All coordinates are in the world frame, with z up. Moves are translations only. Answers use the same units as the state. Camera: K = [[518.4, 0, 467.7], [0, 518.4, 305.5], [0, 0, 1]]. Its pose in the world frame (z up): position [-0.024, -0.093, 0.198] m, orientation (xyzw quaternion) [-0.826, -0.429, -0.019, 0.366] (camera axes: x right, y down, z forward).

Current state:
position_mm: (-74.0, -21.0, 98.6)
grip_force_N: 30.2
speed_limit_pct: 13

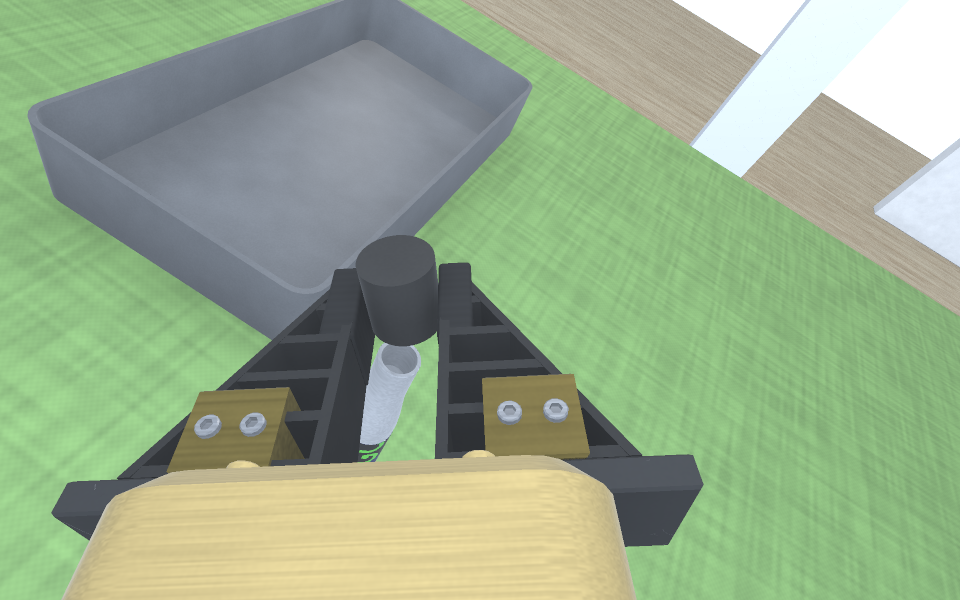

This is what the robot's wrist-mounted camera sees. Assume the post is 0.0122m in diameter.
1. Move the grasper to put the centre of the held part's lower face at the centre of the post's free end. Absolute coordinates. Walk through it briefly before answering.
Now at (-74.0, -21.0, 98.6)
Move by (2.5, 0.5, -15.2)
x: -74.0 + 2.5 = -71.5
y: -21.0 + 0.5 = -20.5
z: 98.6 - 15.2 = 83.4
=> (-71.5, -20.5, 83.4)
